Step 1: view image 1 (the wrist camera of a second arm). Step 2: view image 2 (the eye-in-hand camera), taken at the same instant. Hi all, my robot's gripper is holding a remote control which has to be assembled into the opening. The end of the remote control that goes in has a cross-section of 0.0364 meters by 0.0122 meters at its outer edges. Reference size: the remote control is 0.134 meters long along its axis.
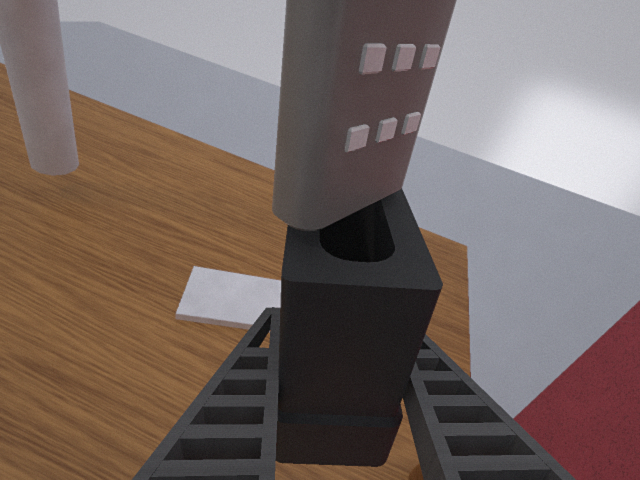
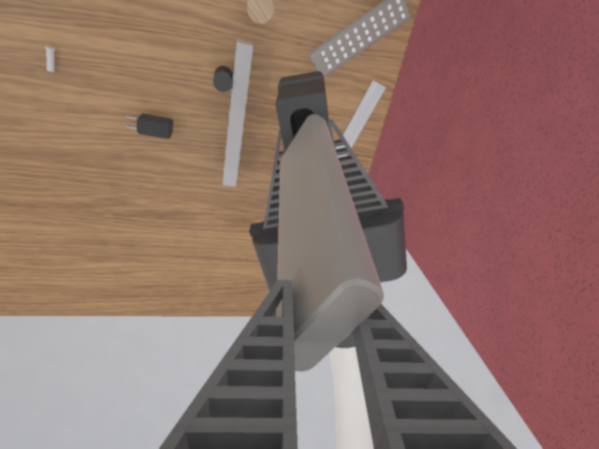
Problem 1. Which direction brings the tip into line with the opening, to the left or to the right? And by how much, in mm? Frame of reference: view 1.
2.2 mm right
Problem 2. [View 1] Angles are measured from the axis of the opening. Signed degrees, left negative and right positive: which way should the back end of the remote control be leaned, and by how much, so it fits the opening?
-3°
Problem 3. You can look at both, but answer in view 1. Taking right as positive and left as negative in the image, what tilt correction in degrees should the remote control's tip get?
3°
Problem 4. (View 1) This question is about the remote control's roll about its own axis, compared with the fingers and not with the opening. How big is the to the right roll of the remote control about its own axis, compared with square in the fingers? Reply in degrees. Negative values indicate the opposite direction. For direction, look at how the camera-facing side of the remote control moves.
-28
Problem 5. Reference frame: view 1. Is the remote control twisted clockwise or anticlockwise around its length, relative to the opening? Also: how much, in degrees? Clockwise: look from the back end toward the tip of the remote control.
42 deg clockwise
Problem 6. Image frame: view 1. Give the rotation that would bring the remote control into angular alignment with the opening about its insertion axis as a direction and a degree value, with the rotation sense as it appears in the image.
anticlockwise 42 deg
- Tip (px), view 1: (343, 198)
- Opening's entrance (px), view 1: (351, 208)
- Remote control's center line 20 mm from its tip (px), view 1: (361, 103)
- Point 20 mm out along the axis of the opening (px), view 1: (365, 116)
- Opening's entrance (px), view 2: (306, 142)
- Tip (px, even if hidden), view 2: (302, 143)
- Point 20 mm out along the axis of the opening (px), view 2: (306, 155)
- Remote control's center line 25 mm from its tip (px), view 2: (304, 160)
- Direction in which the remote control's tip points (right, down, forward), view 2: [-0.03, -0.56, 0.83]
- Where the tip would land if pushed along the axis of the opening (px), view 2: (302, 142)
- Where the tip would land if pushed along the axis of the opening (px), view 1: (342, 207)
